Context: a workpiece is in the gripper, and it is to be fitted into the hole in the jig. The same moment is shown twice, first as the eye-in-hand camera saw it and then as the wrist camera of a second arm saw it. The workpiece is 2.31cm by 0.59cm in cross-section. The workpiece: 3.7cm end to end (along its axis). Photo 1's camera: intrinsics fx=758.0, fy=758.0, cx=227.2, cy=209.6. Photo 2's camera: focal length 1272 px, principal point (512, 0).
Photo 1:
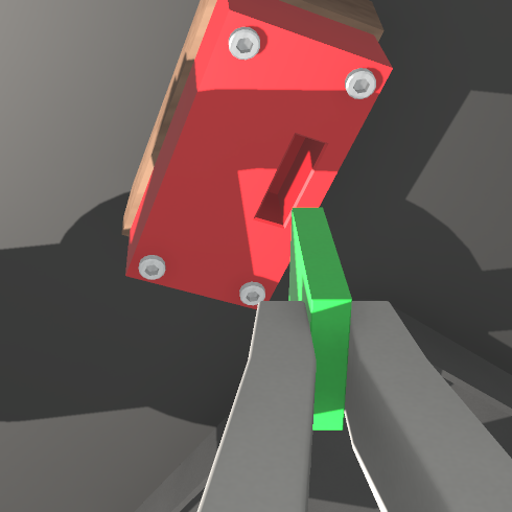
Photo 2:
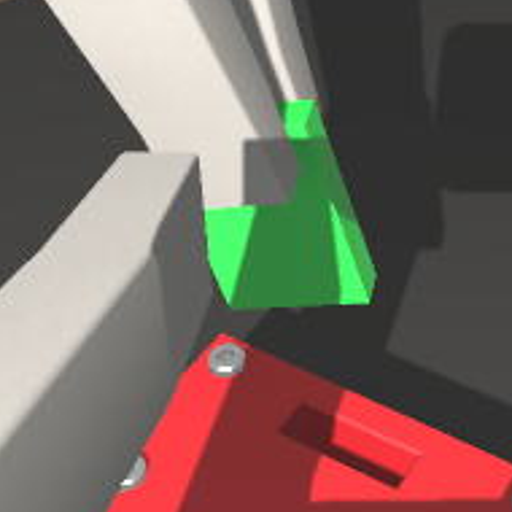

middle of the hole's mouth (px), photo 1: (289, 182)
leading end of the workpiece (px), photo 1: (304, 262)
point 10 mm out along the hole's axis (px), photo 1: (294, 205)
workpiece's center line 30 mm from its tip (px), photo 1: (322, 343)
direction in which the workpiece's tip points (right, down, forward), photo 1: [0.00, -0.37, 0.93]
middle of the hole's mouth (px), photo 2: (347, 441)
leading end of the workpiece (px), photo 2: (304, 293)
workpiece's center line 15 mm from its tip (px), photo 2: (276, 226)
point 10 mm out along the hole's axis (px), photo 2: (345, 404)
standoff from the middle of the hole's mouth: 37.7 mm
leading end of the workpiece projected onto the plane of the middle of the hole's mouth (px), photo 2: (315, 446)
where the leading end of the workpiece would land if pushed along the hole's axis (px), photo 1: (283, 163)
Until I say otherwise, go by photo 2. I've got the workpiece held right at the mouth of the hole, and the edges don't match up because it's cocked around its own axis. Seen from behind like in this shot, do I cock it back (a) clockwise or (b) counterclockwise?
a
